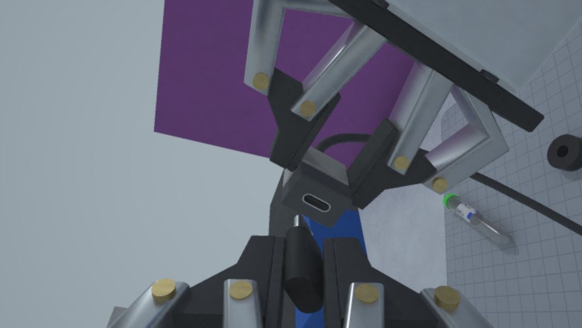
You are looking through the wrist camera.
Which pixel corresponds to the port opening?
(316, 202)
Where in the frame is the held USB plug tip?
(303, 226)
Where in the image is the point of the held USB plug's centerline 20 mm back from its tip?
(303, 281)
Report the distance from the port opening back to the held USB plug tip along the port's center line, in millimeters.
11.6 mm
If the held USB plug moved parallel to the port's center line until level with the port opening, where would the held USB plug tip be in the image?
(304, 202)
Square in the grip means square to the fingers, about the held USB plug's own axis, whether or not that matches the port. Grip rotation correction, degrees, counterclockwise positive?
-25.7°
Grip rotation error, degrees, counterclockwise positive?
+25.7°
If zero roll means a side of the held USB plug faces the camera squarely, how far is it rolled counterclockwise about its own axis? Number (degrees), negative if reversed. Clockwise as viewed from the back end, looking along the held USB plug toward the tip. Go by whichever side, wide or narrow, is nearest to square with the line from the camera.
25.1
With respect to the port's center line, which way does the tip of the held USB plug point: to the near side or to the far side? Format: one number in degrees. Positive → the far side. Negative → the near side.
-0.5
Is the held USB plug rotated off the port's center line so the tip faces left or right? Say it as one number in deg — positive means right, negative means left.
-0.3
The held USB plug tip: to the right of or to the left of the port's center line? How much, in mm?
left, 3.8 mm
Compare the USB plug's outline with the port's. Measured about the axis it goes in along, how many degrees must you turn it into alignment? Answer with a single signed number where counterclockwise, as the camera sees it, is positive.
+33.7 degrees
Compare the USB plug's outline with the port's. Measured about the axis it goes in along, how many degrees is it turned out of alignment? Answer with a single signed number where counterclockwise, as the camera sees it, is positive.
-33.7 degrees
